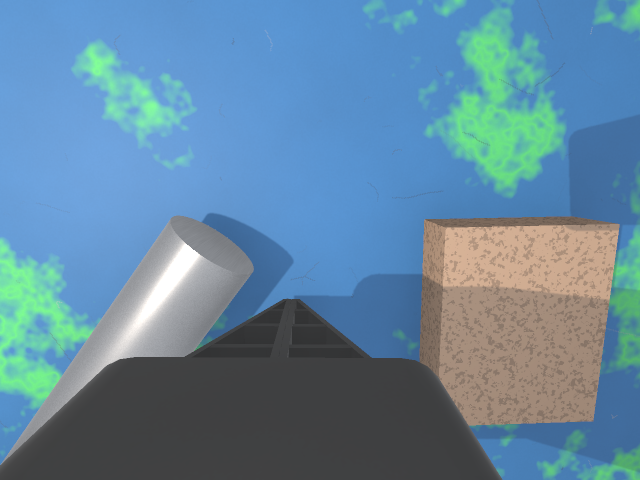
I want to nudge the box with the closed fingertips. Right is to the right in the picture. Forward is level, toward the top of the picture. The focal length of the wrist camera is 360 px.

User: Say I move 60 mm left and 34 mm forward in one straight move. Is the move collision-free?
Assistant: No.

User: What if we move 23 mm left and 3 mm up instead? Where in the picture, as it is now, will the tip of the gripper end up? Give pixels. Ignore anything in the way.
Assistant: [237, 320]

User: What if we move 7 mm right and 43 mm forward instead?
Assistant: [307, 221]

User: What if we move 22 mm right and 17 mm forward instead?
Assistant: [342, 278]

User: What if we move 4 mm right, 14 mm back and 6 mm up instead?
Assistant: [300, 352]
